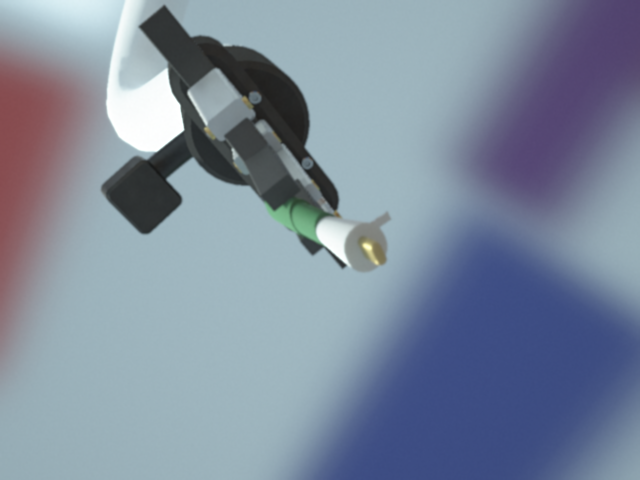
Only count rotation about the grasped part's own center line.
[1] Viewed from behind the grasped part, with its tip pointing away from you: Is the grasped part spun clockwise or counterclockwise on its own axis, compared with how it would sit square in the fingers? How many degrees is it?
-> counterclockwise, 10.7°

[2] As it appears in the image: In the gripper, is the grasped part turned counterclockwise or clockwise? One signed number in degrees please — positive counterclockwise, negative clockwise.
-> -10.7

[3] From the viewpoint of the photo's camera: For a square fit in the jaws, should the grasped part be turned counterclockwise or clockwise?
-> counterclockwise
